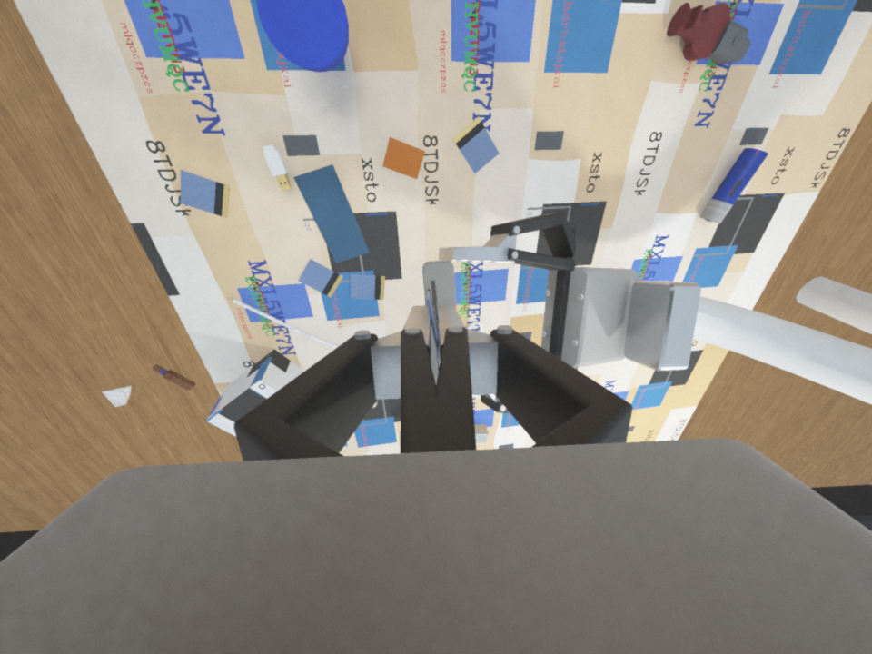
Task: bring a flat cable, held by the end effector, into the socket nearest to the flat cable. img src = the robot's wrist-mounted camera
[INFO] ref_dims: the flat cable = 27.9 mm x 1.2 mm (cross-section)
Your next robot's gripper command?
Roll the flat cable 6° clockwise, as seen from its back end. Then guide it straight in.
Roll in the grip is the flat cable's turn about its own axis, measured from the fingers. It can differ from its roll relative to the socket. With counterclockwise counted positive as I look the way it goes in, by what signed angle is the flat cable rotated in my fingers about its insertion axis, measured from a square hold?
8°
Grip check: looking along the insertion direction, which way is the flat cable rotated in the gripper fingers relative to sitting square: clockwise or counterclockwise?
Counterclockwise
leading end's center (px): (434, 314)
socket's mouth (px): (434, 305)
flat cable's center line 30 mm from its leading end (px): (434, 330)
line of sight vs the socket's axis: 10°
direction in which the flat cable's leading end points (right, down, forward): [-0.03, -0.26, 0.97]
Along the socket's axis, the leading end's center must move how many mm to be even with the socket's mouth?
Hard to tell from nearly end-on: roughly 12 to 32 mm. A side view would settle it.
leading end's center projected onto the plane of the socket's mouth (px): (434, 305)
